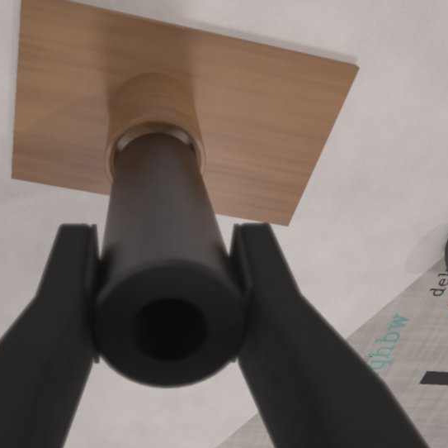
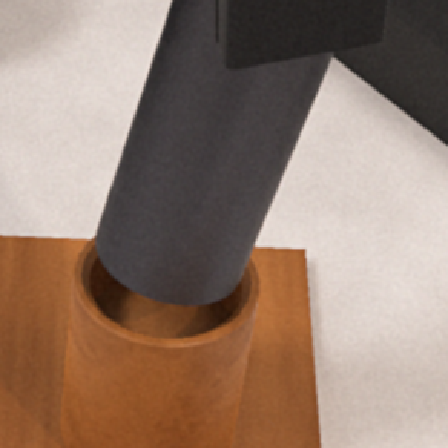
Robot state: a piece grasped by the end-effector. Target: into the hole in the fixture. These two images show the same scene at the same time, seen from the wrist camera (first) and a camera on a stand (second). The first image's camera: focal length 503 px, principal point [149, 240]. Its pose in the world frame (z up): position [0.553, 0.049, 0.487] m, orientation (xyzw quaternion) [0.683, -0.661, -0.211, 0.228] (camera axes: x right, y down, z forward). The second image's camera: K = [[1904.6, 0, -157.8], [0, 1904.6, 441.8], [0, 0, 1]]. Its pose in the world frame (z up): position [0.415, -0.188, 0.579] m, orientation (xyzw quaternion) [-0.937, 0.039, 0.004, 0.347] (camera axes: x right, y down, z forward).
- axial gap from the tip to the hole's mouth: 6.3 mm
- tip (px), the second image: [169, 252]
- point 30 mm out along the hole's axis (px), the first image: [157, 217]
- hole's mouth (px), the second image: [166, 278]

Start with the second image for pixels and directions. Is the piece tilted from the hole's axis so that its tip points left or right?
left

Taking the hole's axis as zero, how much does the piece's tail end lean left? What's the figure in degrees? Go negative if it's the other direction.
-10
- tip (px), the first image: [156, 174]

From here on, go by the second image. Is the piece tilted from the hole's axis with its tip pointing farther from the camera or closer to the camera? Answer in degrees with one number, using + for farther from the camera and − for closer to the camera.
-3

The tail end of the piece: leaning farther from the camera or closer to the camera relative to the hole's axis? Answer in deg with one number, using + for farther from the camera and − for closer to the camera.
3
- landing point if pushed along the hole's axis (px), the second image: [165, 278]
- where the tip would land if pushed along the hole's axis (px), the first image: [155, 164]
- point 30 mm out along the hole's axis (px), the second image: [183, 144]
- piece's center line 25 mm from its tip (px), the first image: [158, 205]
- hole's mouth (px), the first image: [155, 164]

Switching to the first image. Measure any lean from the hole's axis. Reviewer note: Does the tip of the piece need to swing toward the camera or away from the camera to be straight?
The tip needs to swing 10° toward the camera.
